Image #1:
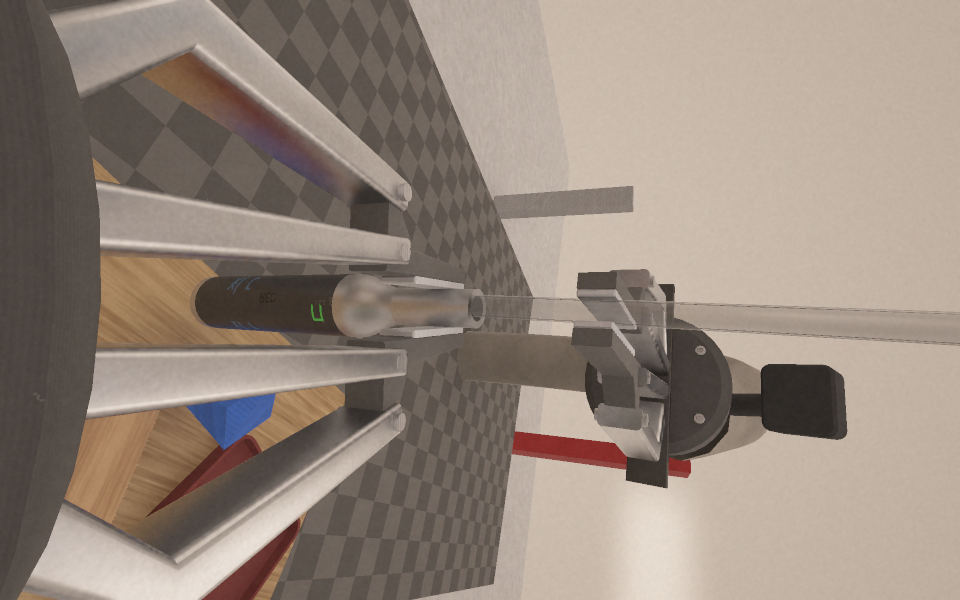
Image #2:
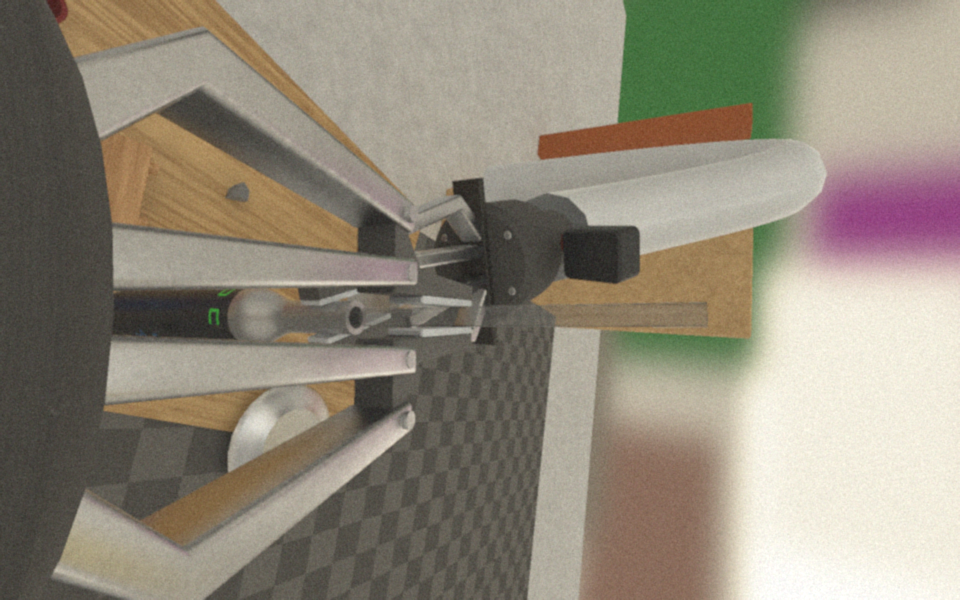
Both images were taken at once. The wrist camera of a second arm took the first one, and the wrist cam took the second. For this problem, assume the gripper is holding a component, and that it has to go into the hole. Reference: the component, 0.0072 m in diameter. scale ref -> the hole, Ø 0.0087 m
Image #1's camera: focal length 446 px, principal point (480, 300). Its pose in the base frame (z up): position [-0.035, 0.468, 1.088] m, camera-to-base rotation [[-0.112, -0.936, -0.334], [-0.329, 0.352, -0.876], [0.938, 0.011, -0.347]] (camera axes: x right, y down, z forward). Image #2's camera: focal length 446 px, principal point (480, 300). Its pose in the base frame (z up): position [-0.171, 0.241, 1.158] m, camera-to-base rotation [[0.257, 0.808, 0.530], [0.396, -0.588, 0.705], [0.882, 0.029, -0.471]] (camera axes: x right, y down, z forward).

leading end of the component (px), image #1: (476, 305)
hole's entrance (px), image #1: (477, 308)
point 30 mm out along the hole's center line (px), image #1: (565, 310)
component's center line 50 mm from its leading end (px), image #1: (638, 313)
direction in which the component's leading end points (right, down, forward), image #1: [-0.90, -0.04, 0.44]
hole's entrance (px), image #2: (356, 317)
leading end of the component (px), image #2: (364, 317)
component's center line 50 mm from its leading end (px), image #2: (483, 316)
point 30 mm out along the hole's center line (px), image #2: (425, 318)
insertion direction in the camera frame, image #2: [-0.93, 0.00, 0.37]
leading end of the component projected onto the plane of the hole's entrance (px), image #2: (361, 317)
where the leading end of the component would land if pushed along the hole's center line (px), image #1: (472, 305)
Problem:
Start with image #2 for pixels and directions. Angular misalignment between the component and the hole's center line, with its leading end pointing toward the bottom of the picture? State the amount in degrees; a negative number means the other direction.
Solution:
1
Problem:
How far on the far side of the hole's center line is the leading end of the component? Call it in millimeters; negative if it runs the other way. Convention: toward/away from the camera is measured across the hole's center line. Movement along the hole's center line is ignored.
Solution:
3.6
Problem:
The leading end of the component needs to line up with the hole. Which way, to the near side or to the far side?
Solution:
near side
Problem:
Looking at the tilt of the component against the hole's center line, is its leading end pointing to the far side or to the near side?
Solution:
far side
